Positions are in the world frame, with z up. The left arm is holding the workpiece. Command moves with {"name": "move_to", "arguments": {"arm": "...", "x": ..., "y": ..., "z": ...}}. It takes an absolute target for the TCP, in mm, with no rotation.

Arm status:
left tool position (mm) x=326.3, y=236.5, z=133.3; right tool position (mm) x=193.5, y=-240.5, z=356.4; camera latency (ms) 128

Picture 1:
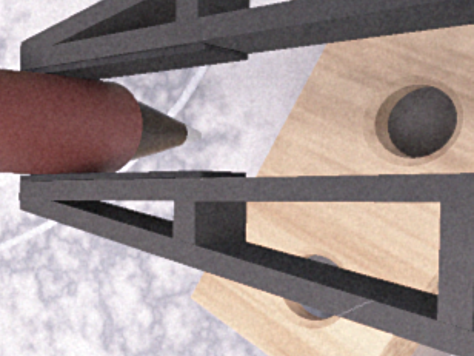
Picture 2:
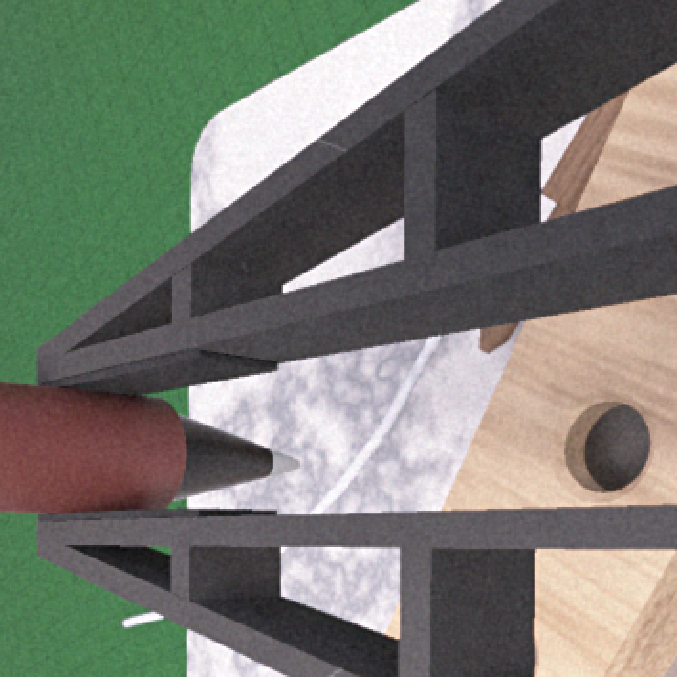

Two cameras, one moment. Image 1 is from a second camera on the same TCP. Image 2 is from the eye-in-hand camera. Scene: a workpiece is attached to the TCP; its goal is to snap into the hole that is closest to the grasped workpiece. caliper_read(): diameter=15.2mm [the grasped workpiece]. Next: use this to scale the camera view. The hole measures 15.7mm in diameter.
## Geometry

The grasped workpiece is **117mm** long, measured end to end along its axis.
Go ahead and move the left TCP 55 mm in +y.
{"name": "move_to", "arguments": {"arm": "left", "x": 326.3, "y": 291.5, "z": 133.3}}

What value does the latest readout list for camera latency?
128 ms
